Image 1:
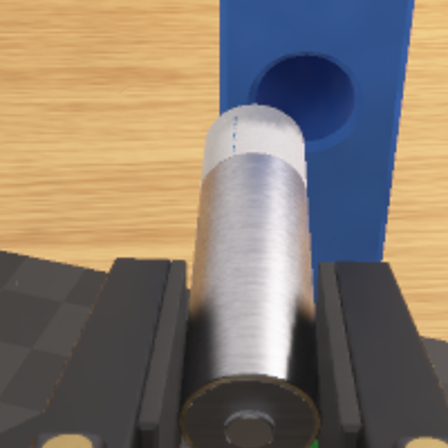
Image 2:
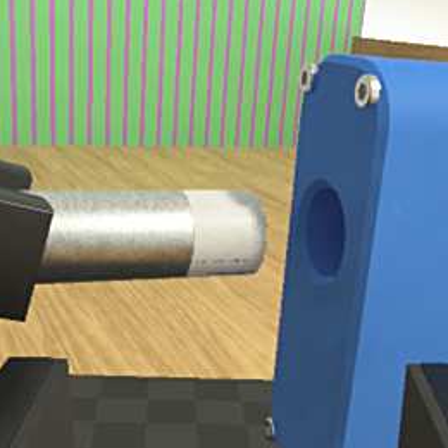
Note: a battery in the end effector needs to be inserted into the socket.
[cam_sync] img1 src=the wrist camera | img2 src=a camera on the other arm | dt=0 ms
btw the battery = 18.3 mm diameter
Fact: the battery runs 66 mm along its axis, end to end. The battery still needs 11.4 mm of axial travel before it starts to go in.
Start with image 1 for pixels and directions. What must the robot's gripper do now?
Move the battery 9.8 mm right and 2.0 mm to the near side. Then guide it straight in.
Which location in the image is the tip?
[254, 146]
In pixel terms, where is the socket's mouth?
[305, 104]
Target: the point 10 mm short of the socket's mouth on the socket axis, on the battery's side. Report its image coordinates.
[307, 131]
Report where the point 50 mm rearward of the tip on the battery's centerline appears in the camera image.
[251, 340]
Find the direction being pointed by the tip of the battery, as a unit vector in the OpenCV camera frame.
[-0.01, -0.59, 0.81]
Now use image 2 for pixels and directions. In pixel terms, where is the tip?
[251, 232]
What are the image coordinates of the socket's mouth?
[319, 232]
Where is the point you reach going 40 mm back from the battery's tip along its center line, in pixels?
[62, 236]
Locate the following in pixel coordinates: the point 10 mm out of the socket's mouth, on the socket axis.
[275, 233]
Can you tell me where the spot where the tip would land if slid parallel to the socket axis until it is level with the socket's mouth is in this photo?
[298, 231]
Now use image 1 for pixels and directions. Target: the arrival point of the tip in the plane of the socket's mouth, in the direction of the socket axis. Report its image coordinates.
[255, 114]
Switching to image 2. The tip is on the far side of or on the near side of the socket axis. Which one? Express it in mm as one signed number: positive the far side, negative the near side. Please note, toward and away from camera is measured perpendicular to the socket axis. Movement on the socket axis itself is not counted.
10.0
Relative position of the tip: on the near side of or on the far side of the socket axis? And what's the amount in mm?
far side, 10.0 mm
